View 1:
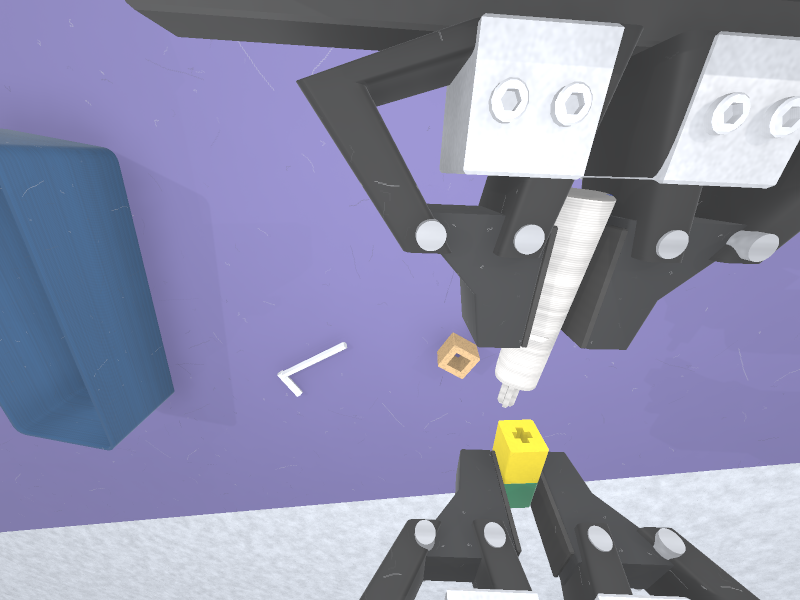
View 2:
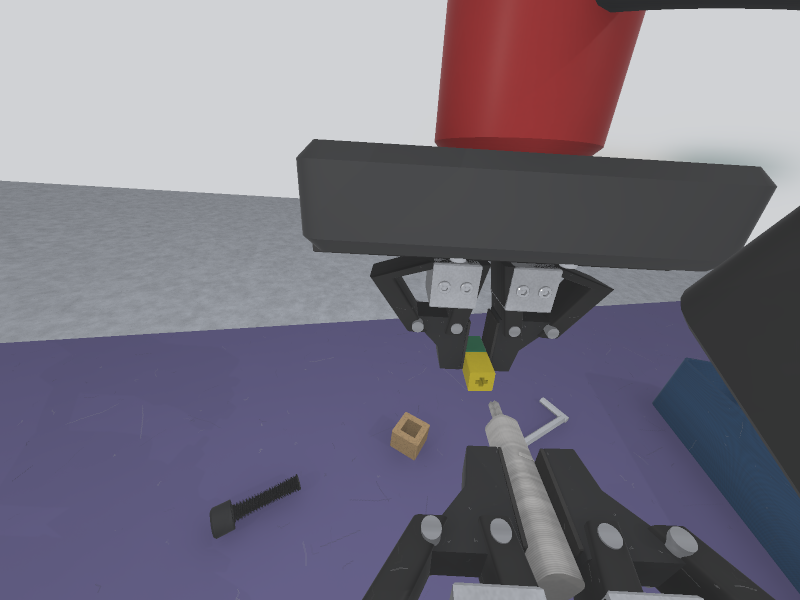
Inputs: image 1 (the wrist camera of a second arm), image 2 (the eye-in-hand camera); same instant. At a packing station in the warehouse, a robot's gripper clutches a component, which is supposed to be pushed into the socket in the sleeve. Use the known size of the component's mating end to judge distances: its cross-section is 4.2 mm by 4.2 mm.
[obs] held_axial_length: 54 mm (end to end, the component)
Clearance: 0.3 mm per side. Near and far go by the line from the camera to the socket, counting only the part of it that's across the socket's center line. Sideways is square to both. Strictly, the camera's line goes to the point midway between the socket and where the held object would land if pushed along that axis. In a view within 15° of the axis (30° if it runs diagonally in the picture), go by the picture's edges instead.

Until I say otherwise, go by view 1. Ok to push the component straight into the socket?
No. Tilt the component's back end 5 degrees left and 4 degrees farther from the camera, pivoting on its tip. Roll it 26 degrees counterclockwise, as seen from its back end. Shift the component 5.9 mm right and 2.7 mm closer to the camera. Then slide it straight in.

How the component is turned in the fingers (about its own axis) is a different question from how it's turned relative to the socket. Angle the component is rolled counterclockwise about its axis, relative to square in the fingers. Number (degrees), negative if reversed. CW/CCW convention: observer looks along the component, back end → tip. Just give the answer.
-26
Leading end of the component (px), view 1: (504, 403)
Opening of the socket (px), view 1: (522, 435)
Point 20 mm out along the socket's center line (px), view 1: (538, 375)
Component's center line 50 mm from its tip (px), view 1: (572, 219)
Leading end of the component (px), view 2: (493, 403)
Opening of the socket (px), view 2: (481, 382)
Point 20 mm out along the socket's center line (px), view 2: (496, 425)
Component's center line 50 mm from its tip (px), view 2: (548, 562)
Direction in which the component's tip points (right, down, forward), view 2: [0.05, -0.38, 0.92]
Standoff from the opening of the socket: 5.9 mm
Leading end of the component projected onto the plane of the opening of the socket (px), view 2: (489, 391)
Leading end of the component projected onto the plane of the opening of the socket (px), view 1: (501, 419)
